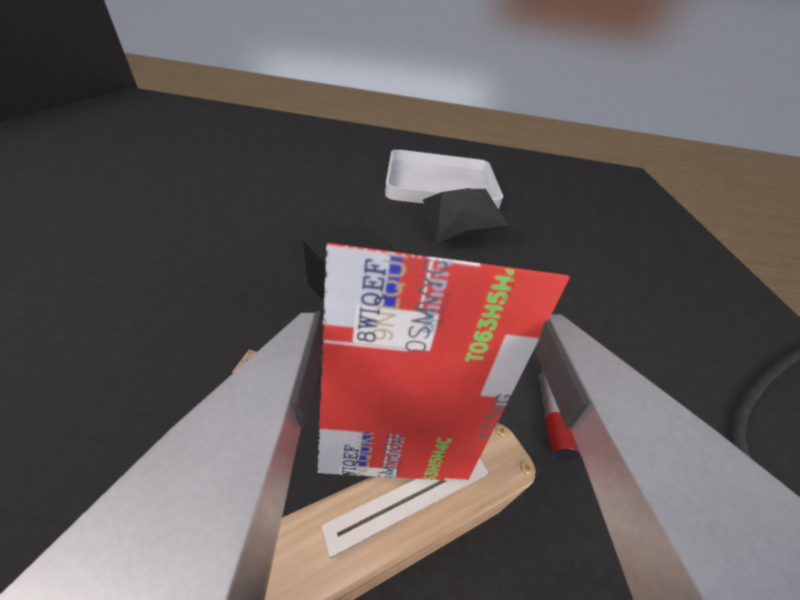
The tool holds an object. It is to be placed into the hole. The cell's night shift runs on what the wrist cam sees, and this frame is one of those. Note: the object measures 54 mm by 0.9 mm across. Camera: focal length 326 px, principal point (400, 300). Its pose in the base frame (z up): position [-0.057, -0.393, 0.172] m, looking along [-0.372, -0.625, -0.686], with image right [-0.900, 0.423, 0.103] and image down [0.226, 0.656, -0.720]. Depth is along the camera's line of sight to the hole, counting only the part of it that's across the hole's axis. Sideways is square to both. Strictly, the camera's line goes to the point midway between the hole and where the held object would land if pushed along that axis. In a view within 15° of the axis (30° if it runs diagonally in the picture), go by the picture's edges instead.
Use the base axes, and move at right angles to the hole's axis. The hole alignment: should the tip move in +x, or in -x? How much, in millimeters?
-x, 3.8 mm
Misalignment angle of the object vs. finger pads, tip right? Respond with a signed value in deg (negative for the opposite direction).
-9
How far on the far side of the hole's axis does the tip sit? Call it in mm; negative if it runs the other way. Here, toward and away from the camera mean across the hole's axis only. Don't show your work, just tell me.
2.5
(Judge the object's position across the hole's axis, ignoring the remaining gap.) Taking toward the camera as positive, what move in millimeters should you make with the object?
2.5 mm
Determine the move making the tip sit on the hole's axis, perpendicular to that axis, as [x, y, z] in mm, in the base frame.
[-3.8, 7.4, 0.0]
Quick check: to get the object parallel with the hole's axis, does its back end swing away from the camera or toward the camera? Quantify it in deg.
toward, 11 degrees
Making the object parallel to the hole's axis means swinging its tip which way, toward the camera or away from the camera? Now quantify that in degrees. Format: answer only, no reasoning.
away, 11 degrees
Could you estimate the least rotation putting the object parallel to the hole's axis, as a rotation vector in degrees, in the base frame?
[-9, 8, 0]
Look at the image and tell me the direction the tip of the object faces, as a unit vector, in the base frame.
[0.13, 0.15, -0.98]
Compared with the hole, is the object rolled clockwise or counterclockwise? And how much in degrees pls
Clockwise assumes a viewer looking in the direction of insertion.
clockwise, 25 degrees
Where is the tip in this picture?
(394, 476)
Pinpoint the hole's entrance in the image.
(411, 497)
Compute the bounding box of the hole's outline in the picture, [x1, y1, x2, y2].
[339, 464, 472, 535]
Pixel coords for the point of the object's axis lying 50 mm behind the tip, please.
(421, 377)
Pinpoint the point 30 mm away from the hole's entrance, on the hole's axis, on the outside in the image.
(424, 466)
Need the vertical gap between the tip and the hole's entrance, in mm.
4.8 mm
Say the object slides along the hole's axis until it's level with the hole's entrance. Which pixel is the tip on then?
(393, 481)
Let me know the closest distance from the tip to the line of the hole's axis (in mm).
8.3 mm
